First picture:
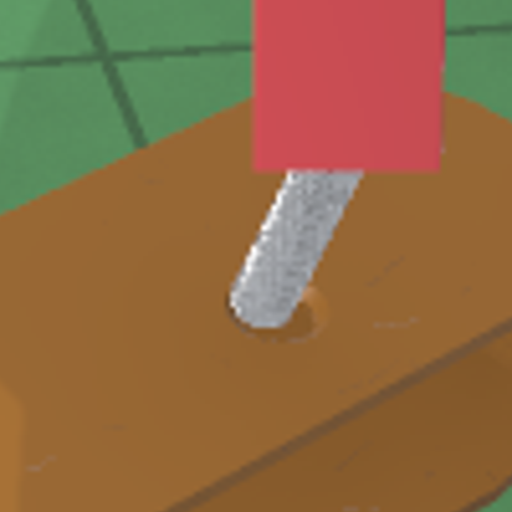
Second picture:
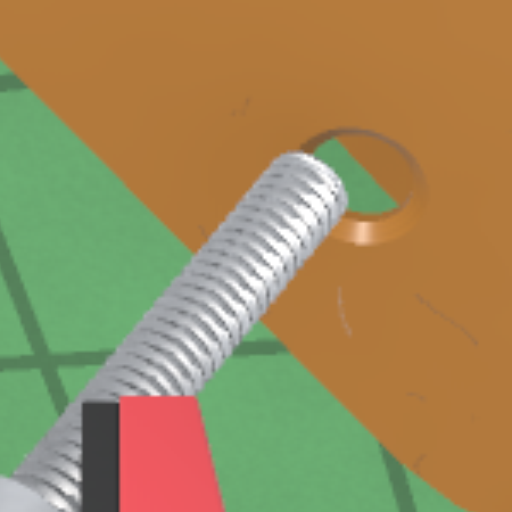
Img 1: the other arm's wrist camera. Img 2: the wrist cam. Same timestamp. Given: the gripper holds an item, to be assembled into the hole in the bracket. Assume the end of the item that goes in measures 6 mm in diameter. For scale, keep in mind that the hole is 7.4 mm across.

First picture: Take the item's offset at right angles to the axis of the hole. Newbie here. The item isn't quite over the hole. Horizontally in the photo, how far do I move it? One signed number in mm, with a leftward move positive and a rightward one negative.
-1.5 mm

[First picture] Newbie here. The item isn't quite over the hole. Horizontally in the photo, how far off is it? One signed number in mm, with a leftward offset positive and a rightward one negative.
+1.5 mm

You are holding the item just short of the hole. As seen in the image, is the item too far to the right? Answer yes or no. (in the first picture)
No

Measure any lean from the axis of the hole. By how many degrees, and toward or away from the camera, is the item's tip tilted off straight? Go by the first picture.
18 degrees, away from the camera.

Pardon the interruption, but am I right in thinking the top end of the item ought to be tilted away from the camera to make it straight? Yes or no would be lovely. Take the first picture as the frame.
Yes

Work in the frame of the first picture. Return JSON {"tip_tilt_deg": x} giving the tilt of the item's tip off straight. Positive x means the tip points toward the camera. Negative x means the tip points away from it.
{"tip_tilt_deg": -18}

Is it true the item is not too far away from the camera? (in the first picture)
Yes

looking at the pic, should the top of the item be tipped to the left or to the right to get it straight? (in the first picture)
left

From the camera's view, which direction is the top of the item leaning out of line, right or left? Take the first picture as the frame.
Right

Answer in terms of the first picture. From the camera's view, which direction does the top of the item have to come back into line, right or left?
Left
